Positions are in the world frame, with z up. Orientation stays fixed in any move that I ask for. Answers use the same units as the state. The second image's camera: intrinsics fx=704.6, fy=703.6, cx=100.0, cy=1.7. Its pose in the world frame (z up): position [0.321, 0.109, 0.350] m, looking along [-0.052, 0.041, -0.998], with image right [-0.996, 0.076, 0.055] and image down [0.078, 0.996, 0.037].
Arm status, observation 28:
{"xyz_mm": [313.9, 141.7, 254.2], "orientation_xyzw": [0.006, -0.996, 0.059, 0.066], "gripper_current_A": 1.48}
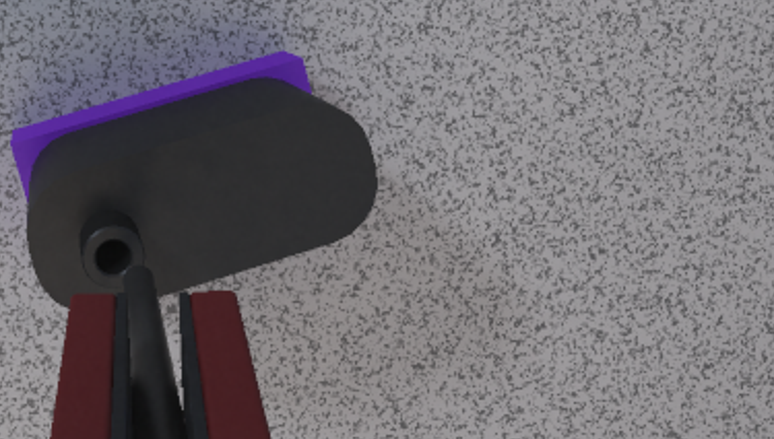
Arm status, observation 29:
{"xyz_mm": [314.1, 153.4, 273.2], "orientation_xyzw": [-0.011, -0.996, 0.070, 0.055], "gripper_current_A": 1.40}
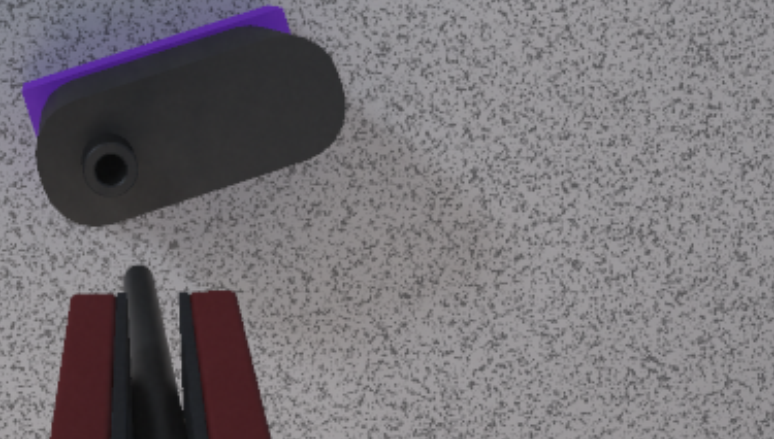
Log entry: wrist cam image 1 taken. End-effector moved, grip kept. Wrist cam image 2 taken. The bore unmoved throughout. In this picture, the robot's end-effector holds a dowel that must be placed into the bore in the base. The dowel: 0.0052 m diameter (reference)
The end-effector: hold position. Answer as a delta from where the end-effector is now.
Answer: [0.0, 0.0, 0.0]

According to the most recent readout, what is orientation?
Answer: [-0.011, -0.996, 0.070, 0.055]

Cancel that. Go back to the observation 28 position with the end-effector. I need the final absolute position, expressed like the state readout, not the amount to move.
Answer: [313.9, 141.7, 254.2]
